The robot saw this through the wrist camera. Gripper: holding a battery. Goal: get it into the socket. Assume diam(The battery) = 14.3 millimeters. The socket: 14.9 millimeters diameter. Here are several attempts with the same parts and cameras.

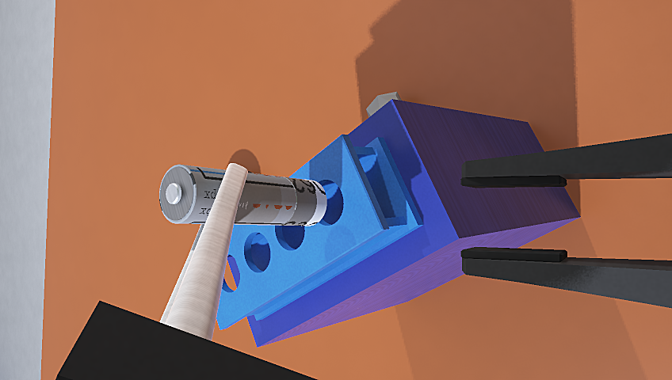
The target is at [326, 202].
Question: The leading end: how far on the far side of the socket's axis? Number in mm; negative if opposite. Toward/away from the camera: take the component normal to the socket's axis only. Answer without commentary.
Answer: -0.1
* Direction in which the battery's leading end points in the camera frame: [0.60, 0.06, 0.79]

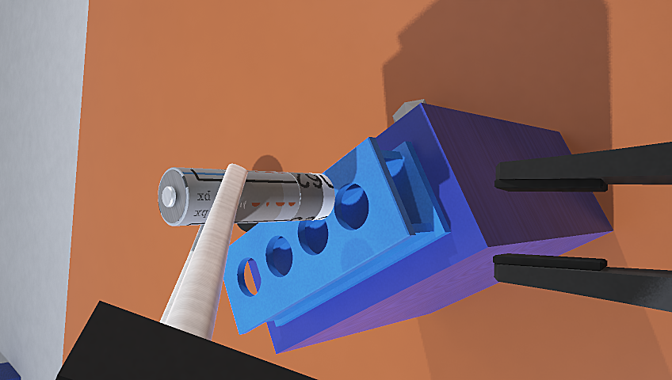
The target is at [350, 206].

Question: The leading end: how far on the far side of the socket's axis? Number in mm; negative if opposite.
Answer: 4.2
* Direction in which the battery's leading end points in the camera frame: [0.69, 0.01, 0.72]

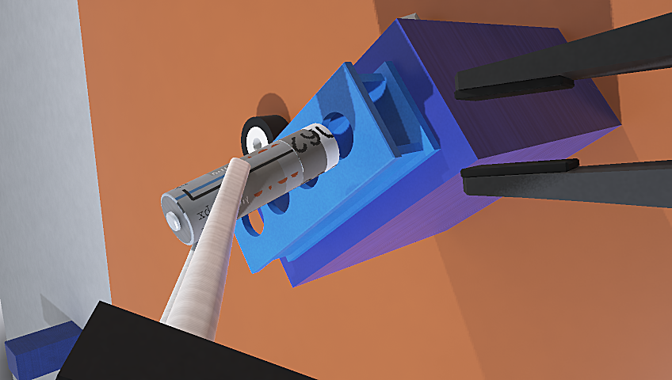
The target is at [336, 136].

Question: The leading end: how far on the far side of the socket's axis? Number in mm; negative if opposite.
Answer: -2.4
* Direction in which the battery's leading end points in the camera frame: [0.71, -0.41, 0.57]

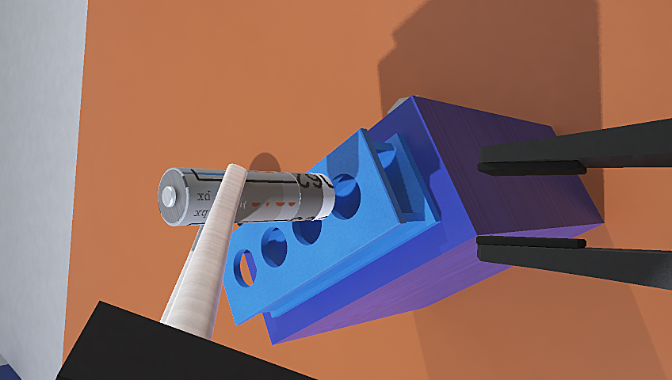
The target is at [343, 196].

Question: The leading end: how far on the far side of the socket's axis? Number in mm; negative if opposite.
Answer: 0.0
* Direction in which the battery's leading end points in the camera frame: [0.69, 0.01, 0.72]

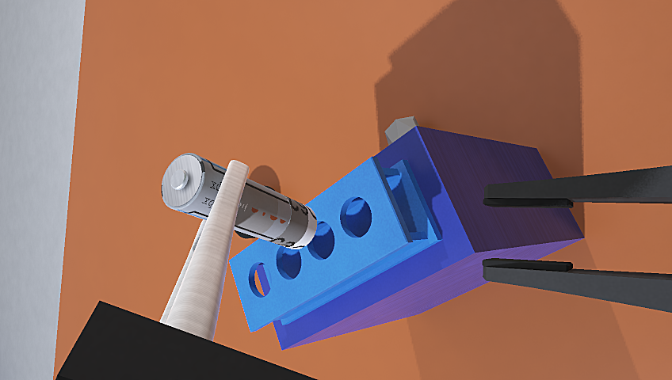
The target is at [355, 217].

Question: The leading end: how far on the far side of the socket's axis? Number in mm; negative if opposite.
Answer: -2.6
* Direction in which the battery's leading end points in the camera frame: [0.51, 0.28, 0.82]

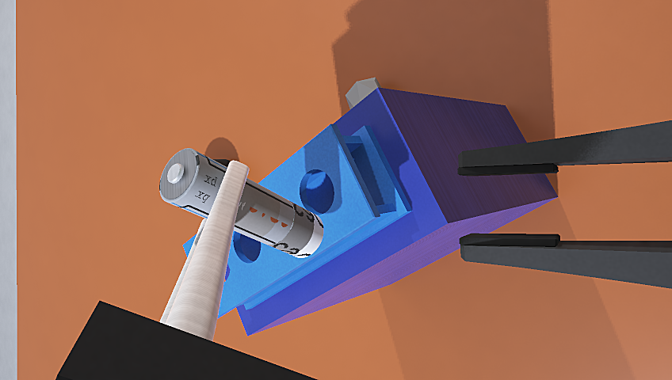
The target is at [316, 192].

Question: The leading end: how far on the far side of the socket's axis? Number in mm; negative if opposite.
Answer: -2.0
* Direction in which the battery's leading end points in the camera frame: [0.58, 0.36, 0.73]

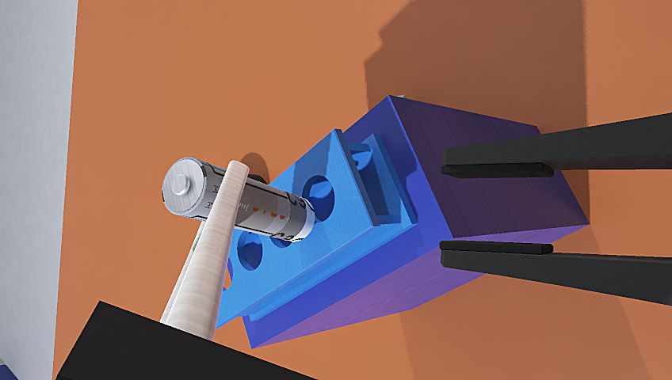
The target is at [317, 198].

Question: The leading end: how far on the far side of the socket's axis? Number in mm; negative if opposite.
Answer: 5.8
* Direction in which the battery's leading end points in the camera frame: [0.48, 0.21, 0.85]

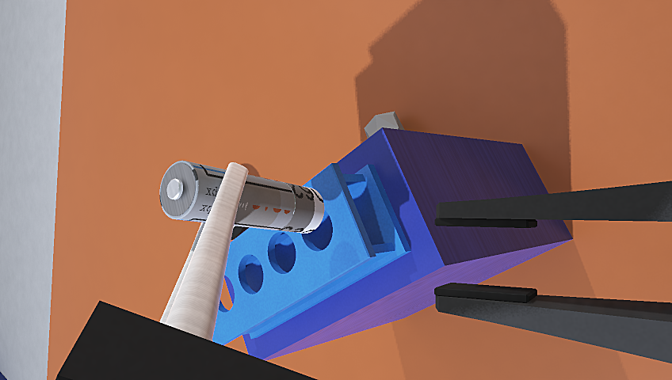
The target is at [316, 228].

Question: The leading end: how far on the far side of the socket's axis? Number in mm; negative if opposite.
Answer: -5.7
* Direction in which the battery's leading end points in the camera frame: [0.58, 0.13, 0.80]
